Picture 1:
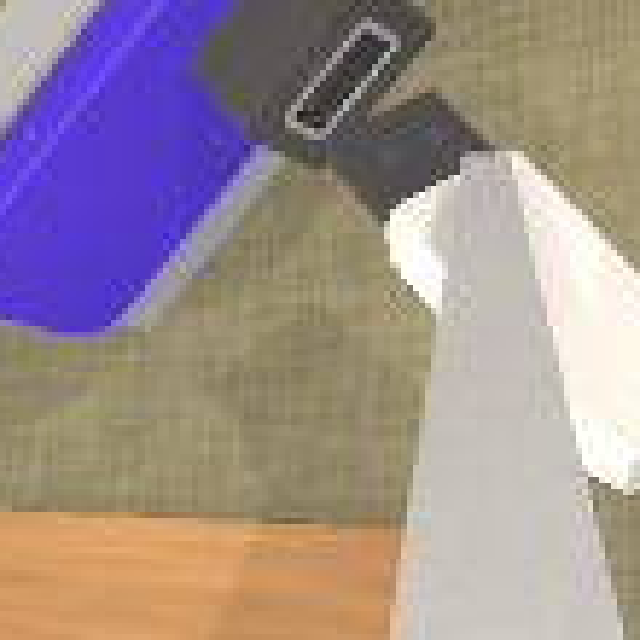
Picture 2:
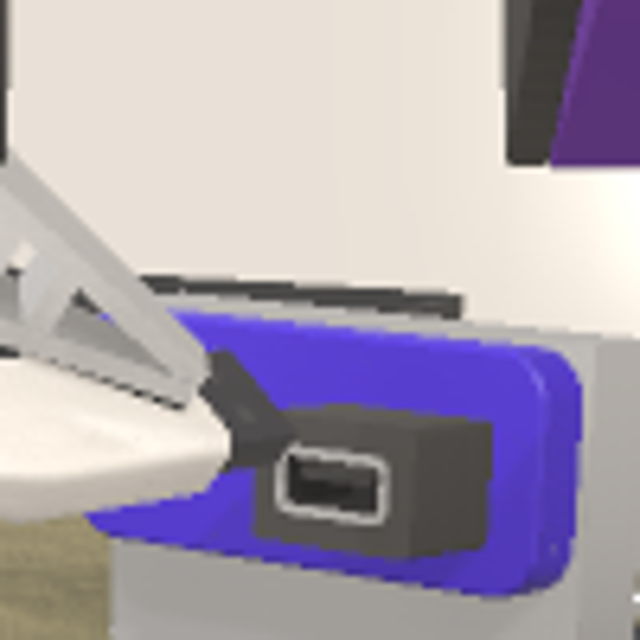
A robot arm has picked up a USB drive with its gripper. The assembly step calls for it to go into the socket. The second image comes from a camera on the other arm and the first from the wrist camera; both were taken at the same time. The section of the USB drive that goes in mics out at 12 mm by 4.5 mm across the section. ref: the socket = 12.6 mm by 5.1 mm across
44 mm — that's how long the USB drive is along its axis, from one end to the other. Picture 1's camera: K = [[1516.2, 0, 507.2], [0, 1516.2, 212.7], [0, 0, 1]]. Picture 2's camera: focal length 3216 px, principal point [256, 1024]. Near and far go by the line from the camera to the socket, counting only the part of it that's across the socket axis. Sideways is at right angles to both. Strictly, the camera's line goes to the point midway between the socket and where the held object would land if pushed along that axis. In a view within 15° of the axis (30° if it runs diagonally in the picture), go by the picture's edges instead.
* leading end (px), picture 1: [382, 127]
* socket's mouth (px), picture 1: [342, 80]
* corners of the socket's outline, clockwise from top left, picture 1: [364, 27], [392, 44], [320, 132], [291, 118]
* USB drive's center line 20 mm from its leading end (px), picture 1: [503, 258]
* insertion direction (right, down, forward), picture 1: [-0.57, -0.61, 0.55]
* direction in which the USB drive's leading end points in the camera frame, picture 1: [-0.58, -0.62, 0.53]
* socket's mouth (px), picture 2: [331, 485]
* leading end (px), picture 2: [253, 406]
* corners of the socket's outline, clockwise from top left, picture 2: [285, 454], [380, 467], [378, 516], [283, 502]
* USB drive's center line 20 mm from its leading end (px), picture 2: [122, 425]
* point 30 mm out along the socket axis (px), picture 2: [145, 508]
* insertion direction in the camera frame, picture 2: [0.63, -0.20, 0.75]
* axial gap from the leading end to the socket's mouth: 16.3 mm
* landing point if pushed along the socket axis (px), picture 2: [351, 397]
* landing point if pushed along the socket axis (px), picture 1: [299, 34]
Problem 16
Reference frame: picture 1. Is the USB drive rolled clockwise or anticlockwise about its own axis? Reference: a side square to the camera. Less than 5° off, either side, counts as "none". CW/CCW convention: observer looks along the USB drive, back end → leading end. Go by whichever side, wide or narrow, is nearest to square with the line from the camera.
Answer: clockwise
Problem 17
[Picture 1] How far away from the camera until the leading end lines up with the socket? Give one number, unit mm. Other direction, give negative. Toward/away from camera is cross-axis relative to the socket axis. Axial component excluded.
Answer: 9.6
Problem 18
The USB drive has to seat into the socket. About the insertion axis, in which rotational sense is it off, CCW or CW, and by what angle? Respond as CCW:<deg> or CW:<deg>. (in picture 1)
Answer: CW:40
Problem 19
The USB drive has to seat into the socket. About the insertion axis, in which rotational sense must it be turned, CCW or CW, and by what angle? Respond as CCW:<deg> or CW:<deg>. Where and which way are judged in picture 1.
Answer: CCW:40
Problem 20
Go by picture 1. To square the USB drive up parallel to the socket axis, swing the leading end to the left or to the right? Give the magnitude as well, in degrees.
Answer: 1° right
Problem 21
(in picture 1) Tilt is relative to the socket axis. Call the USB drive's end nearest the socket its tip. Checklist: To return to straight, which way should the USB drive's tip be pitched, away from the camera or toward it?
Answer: The tip should be pitched 2° away from the camera.
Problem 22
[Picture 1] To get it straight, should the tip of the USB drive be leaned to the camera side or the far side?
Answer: Lean it 2° to the far side.
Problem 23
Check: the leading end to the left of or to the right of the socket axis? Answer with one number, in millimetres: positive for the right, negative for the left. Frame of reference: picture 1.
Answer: -0.1
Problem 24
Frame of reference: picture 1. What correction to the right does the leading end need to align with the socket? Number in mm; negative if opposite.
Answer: 0.1
